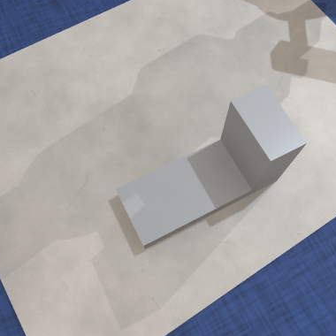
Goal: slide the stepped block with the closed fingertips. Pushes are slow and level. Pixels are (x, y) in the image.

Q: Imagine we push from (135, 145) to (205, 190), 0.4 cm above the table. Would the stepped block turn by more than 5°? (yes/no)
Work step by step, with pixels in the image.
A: In the image, it goes mostly right.
The center of mass is at (225, 165). Projected to the push's height, it's at (222, 174).
The push's line passes below the center of mass.
Pushing right, below the center of mass, turns it counterclockwise.
Answer: yes
